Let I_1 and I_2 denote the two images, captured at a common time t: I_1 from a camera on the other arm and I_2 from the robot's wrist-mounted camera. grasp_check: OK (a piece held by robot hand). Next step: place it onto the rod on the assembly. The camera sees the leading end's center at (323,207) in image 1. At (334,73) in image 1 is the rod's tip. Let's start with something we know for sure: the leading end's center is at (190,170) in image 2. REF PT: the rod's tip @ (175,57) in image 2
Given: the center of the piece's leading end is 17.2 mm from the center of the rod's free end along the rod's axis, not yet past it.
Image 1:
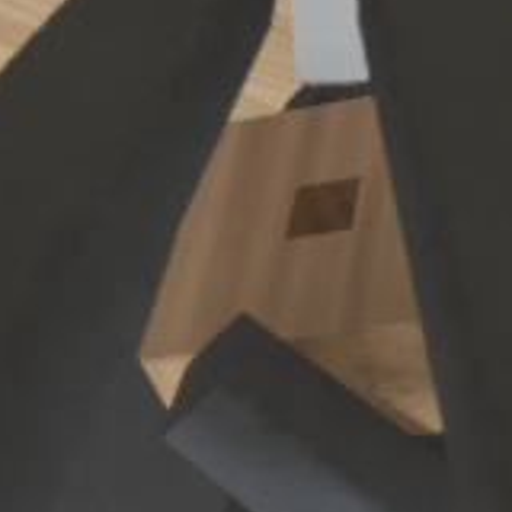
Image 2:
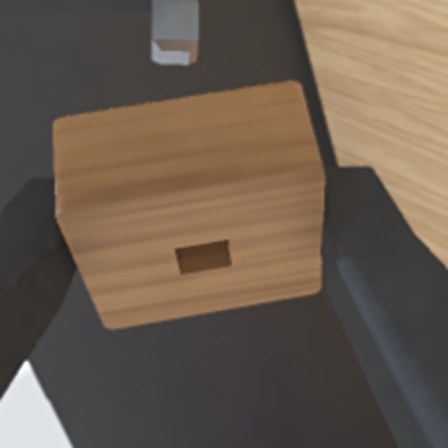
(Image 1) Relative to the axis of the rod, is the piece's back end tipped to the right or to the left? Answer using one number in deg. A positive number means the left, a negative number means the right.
-17

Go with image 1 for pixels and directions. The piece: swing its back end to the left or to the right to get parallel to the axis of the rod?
left

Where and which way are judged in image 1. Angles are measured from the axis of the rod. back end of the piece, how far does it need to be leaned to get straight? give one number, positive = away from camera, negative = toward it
-5°

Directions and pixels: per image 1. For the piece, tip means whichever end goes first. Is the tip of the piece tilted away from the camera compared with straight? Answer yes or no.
no

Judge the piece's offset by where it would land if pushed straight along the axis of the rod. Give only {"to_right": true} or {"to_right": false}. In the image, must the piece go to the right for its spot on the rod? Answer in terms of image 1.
{"to_right": true}

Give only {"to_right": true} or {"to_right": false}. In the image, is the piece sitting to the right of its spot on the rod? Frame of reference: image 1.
{"to_right": false}

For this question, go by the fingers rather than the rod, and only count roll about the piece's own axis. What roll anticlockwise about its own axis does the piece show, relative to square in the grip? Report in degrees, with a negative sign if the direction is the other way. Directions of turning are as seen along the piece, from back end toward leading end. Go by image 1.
+1

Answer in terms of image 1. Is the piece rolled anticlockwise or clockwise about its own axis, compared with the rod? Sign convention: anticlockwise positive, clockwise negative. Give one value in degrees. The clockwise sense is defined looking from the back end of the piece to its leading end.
+7

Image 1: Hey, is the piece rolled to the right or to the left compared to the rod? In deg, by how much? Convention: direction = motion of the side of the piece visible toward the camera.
7° left

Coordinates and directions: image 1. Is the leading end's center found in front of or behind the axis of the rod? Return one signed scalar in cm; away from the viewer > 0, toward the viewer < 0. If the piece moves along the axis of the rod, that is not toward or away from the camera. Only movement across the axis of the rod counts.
+0.23

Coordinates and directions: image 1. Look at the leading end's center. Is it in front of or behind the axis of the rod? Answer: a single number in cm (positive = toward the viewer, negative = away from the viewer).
-0.23

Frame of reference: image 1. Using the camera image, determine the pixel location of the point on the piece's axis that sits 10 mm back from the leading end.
(356,275)

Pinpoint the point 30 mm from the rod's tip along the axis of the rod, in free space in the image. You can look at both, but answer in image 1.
(346,323)

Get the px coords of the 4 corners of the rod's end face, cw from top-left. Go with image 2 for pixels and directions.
(161,51), (189,51), (188,64), (161,63)

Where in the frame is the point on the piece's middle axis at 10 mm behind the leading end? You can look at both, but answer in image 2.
(199,228)

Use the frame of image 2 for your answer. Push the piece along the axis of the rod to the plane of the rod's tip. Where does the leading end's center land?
(189,64)

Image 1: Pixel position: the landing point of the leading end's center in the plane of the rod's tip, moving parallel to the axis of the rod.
(316,61)
